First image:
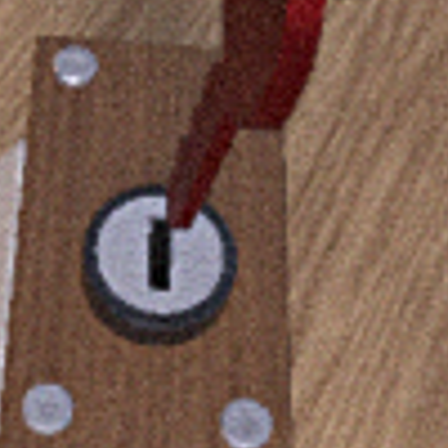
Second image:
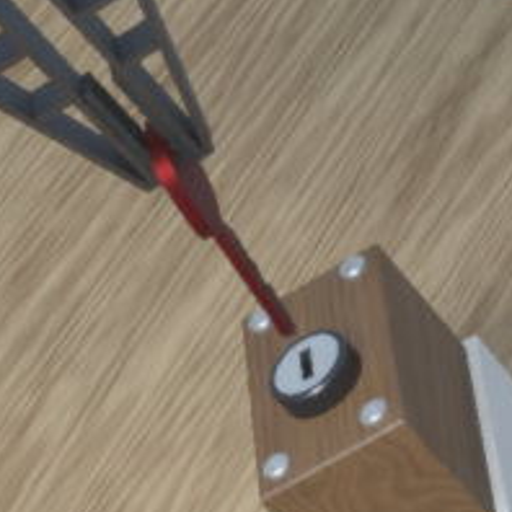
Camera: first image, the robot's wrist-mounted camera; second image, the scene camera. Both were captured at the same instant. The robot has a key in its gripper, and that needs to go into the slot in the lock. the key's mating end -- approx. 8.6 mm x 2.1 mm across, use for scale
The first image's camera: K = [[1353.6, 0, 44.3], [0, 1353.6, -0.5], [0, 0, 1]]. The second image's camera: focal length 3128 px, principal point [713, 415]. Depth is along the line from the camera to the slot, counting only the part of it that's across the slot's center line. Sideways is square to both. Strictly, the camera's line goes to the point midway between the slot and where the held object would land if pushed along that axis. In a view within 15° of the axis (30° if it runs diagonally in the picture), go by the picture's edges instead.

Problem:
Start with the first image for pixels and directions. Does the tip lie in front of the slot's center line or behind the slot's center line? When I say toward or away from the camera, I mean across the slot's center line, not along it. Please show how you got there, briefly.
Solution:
The first image: tip at [174, 207], slot at [159, 253]
The second image: tip at [291, 332], slot at [306, 364]
Let g be the gap along the axis, d the offset away from the first image's camera, and s the offset to the right in the first image
s ≈ 0.6 mm
In the first image it looks 5.3 mm out along the axis: 0.42 g + 0.91 d = 5.3
In the second image it looks 6.5 mm out along the axis: 0.83 g + 0.48 d - 0.28 s = 6.5
Solving: g = 6.4 mm, d = 2.9 mm
So: behind

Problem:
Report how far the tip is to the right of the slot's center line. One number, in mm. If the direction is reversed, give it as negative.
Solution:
0.6

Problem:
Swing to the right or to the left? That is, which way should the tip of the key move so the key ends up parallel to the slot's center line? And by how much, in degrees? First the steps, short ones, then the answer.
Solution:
Tip at [174, 207]
30 mm back along its center line: [236, 66]
If it were straight, that would be at [202, 67]
The difference has a component of 33.0 px to the right
At about 10.56 px/mm, that's 33.0 / 10.56 = 3.1 mm
Its tail end leans asin(3.1 / 30) = 6° that way, so its tip points to the left
So: right, 6°
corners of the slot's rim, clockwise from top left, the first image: [149, 216], [172, 217], [170, 291], [146, 289]
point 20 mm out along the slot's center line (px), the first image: [175, 173]
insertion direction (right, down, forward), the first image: [-0.01, 0.57, 0.82]
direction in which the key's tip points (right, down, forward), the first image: [-0.12, 0.57, 0.81]
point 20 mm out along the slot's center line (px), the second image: [247, 299]
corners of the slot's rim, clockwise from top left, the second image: [298, 352], [310, 346], [314, 376], [302, 382]
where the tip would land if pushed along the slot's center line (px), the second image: [310, 352]
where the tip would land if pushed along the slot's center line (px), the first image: [169, 231]

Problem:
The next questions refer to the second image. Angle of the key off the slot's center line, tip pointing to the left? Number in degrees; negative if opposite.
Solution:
6
